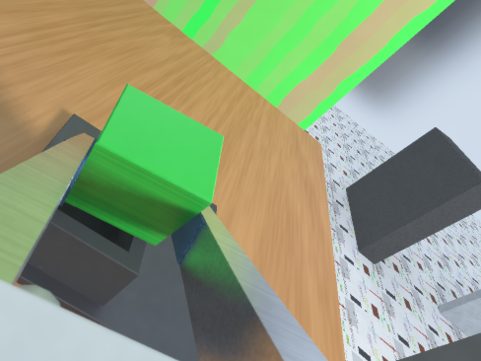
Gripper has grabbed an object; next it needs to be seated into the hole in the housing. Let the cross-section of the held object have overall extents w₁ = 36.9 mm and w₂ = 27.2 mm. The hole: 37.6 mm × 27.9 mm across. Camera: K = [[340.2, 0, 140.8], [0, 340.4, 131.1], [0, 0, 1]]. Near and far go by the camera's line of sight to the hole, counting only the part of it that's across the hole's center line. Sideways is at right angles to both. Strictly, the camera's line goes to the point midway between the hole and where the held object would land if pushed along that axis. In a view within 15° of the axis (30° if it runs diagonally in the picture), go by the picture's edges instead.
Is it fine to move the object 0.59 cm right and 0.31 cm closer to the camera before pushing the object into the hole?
Not yet. That move goes the wrong way. Tilt the object's top 15° farther from the camera, pivoting on its bottom. Twist it 3° clockwise, as seen from its top. Shift the object 0.59 cm left and 0.31 cm closer to the camera. Then slide it straight in.
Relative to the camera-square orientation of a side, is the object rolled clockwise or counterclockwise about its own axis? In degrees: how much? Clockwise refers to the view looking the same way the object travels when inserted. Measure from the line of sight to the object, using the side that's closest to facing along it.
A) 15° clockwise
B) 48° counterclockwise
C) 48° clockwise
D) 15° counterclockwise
D
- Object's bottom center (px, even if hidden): [122, 194]
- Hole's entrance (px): [97, 199]
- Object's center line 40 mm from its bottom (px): [167, 138]
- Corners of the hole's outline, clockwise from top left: [71, 154], [144, 200], [128, 252], [40, 198]
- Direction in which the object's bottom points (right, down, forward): [-0.38, 0.56, 0.74]
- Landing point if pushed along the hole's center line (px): [113, 204]
